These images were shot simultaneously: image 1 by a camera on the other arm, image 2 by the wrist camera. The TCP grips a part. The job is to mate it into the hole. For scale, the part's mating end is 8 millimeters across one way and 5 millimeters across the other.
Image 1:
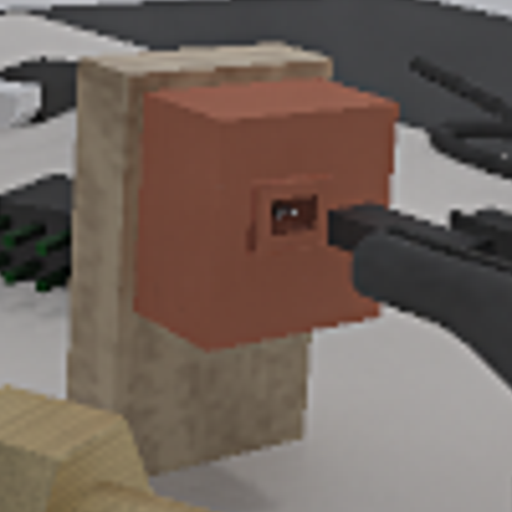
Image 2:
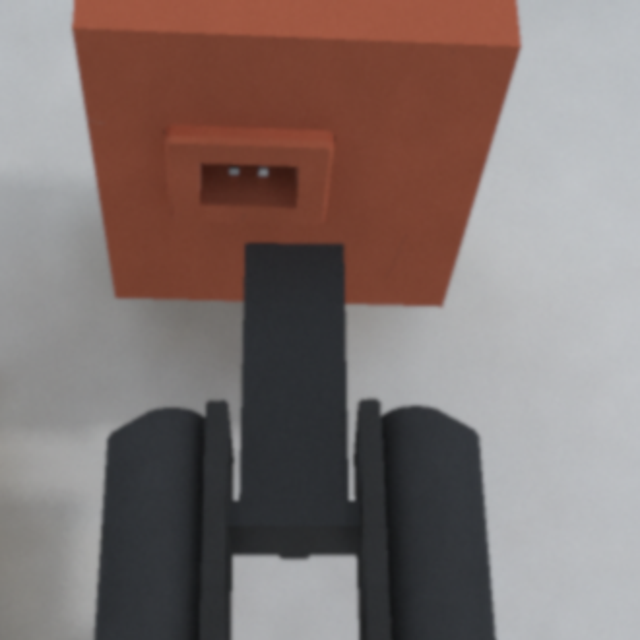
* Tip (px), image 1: (348, 222)
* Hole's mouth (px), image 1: (294, 215)
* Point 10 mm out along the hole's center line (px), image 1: (337, 233)
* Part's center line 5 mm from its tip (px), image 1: (370, 230)
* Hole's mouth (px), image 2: (248, 186)
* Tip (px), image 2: (294, 260)
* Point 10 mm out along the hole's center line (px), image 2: (247, 286)
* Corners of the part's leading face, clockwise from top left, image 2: (244, 240), (344, 240), (342, 278), (247, 278)
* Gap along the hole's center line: 8 mm
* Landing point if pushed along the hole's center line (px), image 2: (294, 183)
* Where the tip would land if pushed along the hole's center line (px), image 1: (315, 208)
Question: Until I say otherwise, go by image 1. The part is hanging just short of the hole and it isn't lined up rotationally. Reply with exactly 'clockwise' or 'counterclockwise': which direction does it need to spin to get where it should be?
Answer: clockwise
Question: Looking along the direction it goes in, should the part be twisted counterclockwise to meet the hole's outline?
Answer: No.
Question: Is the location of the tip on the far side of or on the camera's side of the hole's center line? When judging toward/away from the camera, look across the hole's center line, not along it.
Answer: Far side
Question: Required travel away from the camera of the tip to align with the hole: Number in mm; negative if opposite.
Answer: -3
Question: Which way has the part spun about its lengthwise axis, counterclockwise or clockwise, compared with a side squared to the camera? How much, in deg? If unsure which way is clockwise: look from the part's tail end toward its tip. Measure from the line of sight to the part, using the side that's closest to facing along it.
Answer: Hard to tell from this view: probably between 1° counterclockwise and 31° counterclockwise. A closer look or another angle would help.
